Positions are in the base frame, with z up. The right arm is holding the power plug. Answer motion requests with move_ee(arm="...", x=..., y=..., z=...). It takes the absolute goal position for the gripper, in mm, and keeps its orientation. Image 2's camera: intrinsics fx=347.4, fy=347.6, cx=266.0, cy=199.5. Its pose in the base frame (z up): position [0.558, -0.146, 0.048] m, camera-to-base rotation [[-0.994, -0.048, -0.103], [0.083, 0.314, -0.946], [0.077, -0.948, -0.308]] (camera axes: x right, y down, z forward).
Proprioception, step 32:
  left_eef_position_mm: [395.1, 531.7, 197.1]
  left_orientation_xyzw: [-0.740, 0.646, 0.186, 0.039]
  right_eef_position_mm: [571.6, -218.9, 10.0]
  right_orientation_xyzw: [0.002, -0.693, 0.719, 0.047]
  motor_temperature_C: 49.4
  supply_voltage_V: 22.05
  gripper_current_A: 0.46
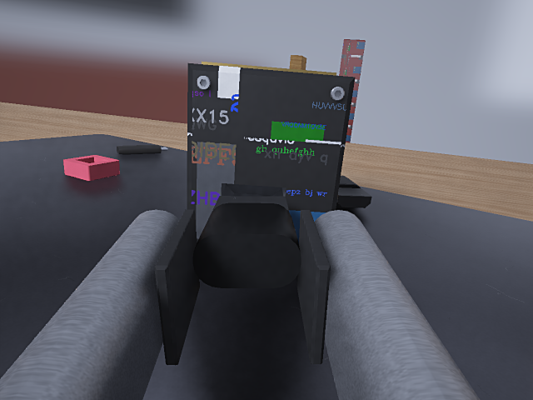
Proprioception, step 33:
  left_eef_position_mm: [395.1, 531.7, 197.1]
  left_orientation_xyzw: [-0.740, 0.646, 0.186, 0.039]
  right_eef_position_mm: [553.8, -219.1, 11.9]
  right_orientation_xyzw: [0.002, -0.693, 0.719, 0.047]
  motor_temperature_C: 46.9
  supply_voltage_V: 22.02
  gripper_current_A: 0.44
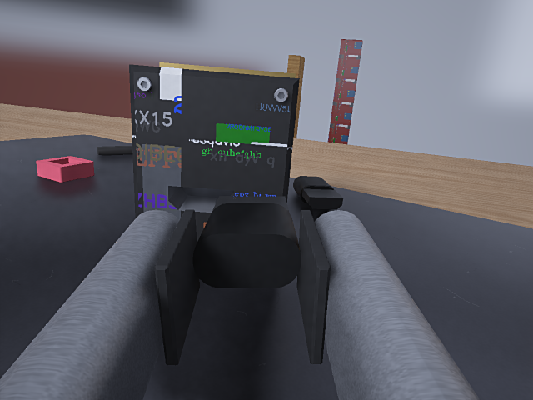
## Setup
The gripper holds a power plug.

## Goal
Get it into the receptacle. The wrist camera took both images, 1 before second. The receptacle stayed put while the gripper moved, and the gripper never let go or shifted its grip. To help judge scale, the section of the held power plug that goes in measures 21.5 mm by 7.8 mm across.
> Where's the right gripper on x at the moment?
553.8 mm
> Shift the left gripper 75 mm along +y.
move_ee(arm="left", x=395.1, y=606.7, z=197.1)
